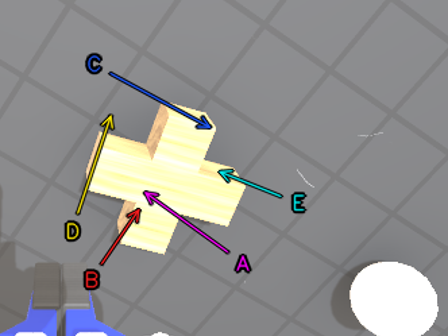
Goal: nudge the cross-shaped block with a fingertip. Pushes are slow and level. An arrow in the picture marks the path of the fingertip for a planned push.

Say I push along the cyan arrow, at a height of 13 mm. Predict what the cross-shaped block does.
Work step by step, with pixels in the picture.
The push goes from (281, 196) to (220, 171).
In the picture, it goes mostly left.
The center of mass is at (163, 178).
The push's line passes above the center of mass.
Pushing left, above the center of mass, turns it counterclockwise.
Answer: It slides, and turns counterclockwise by about 10° (seen from above).
